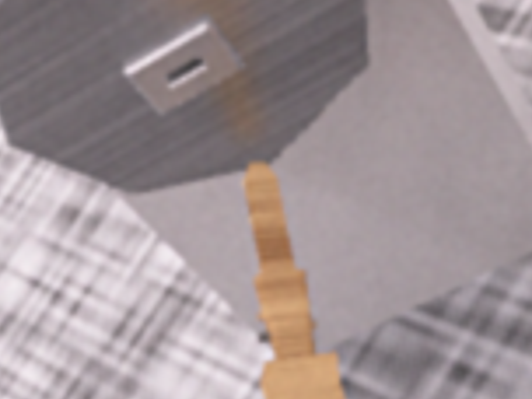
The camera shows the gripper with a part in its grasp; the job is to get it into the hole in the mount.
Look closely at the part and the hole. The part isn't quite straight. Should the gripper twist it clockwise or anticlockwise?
anticlockwise
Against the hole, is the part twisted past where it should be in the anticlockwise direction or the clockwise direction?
clockwise
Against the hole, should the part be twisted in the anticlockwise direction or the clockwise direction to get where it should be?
anticlockwise
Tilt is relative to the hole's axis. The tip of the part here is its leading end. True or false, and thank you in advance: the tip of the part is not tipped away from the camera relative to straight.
True
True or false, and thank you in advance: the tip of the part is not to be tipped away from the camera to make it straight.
False
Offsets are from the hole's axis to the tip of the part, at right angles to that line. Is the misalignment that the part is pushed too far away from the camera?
Yes
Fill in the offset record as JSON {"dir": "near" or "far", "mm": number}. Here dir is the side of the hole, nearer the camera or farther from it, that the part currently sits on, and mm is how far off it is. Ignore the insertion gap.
{"dir": "far", "mm": 16}
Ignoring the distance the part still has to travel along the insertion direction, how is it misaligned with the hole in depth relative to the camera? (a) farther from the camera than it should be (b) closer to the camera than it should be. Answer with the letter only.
a
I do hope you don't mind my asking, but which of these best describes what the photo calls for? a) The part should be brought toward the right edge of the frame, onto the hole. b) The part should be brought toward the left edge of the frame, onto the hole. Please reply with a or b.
b
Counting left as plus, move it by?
5 mm
